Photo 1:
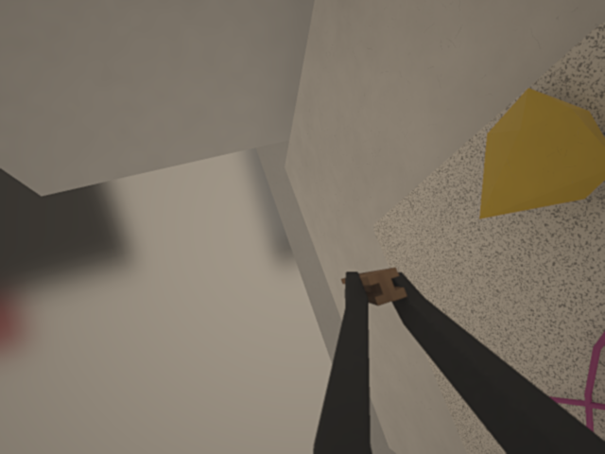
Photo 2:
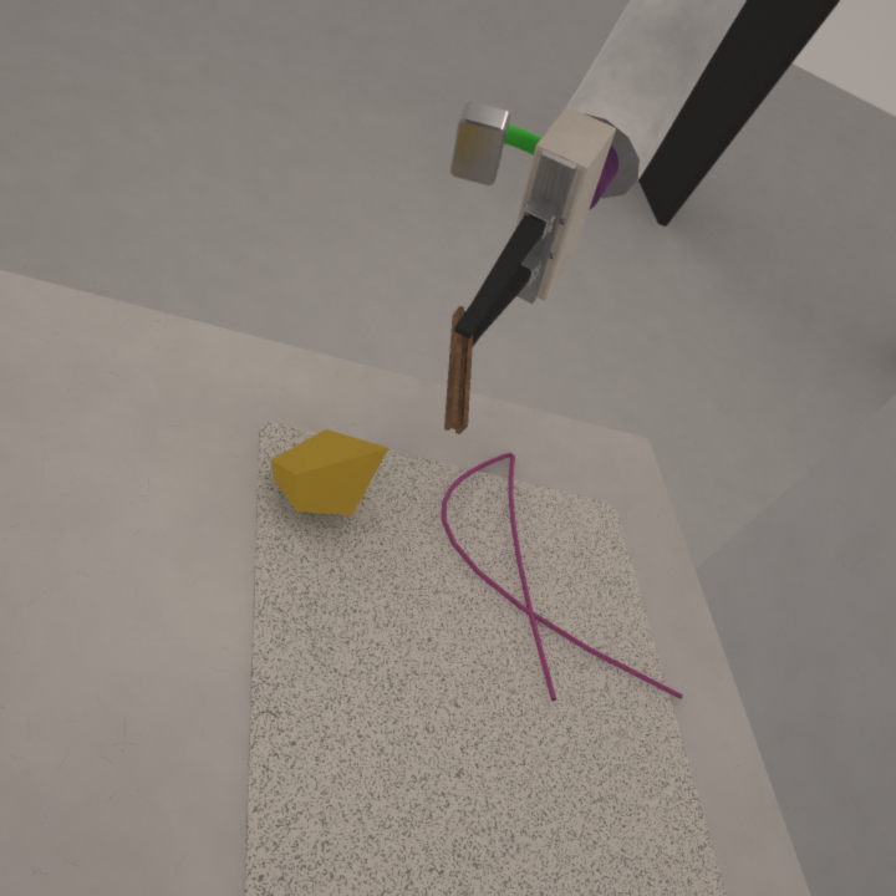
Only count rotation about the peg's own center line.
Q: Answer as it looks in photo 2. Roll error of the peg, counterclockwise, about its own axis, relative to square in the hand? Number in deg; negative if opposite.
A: -19
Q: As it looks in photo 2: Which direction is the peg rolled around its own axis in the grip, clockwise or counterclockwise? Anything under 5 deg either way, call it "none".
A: clockwise
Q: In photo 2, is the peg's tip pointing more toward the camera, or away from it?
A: toward
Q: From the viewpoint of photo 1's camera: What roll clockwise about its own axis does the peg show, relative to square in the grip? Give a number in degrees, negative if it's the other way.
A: -19
